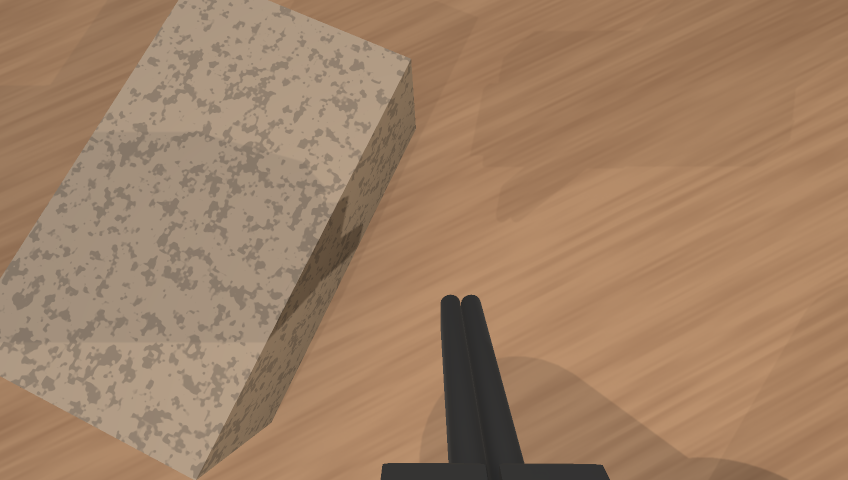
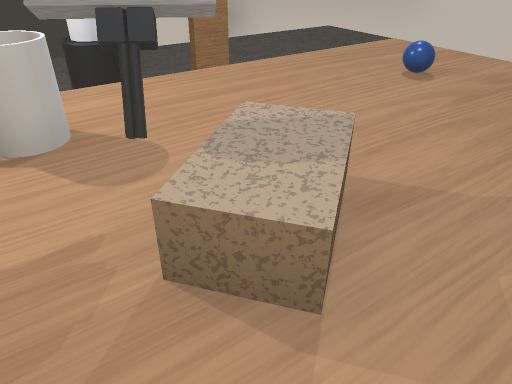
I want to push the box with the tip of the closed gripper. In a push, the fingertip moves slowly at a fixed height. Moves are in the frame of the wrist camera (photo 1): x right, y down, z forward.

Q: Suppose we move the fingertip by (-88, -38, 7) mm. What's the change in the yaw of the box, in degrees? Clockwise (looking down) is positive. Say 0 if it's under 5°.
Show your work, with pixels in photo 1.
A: The push goes from (460, 312) to (191, 192).
In photo 1, it goes mostly left.
The center of mass is at (237, 214). Projected to the push's height, it's at (206, 200).
The push's line passes through the center of mass.
Pushing left, through the center of mass, slides it with almost no turn.
Answer: 0
